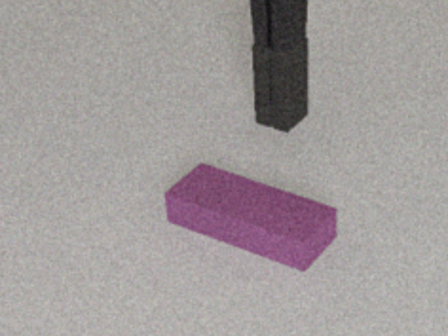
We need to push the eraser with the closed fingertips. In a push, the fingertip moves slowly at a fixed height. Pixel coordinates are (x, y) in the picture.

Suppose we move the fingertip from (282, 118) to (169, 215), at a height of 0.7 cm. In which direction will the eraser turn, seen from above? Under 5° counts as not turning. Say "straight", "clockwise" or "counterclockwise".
counterclockwise
